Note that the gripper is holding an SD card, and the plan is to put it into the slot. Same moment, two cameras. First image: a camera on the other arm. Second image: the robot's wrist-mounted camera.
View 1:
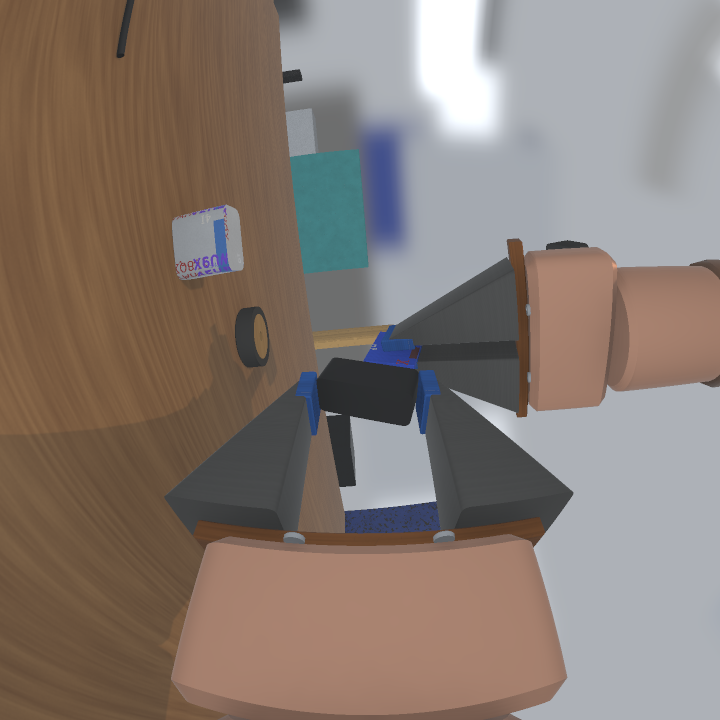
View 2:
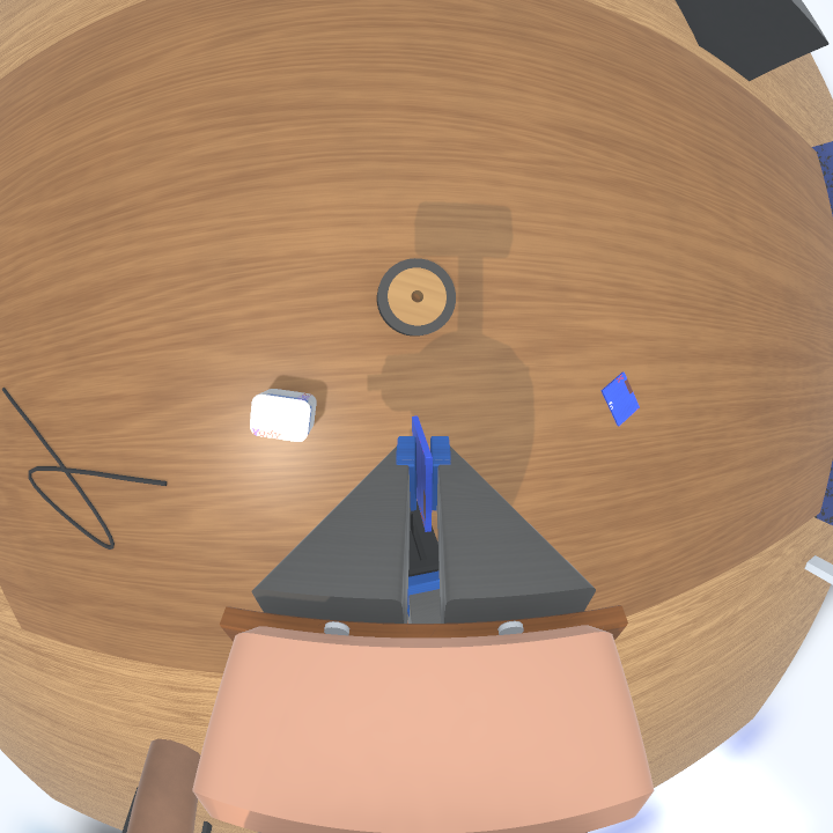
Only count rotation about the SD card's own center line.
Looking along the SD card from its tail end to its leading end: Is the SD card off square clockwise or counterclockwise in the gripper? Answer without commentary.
Counterclockwise
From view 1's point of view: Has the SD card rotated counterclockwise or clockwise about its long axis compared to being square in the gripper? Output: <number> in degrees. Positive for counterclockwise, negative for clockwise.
-11
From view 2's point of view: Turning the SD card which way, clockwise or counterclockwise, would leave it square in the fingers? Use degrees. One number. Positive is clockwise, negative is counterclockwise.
11
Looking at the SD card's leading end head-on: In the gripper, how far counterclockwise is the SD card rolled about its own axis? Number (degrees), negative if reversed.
-11
